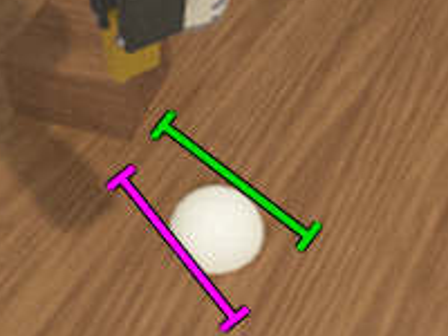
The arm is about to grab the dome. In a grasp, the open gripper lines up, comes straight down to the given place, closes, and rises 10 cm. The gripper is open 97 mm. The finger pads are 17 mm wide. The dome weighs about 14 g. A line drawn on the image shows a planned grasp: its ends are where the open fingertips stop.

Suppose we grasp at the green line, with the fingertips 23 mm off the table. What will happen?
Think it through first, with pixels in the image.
Open fingertips: (163, 125) and (308, 236)
Way in: clear.
Between the pads: nothing. They close 1 mm short of it.
Answer: The fingers miss it, and close on air.
